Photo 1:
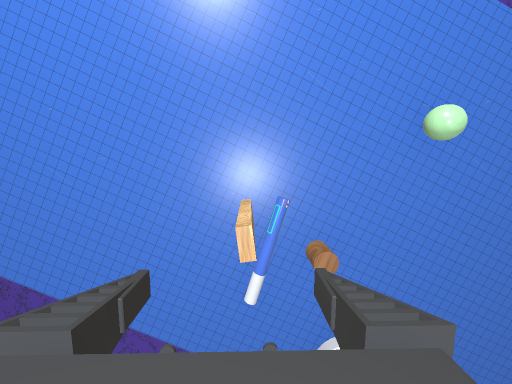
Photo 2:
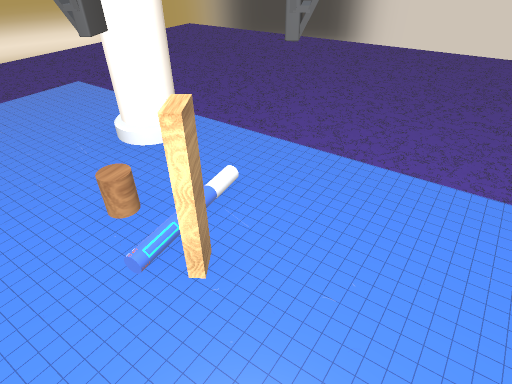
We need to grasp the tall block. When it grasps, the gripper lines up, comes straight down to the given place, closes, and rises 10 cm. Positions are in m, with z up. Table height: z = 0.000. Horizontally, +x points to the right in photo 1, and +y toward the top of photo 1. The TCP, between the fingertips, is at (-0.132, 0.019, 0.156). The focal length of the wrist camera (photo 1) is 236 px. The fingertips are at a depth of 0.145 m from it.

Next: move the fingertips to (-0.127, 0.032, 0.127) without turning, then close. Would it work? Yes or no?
No
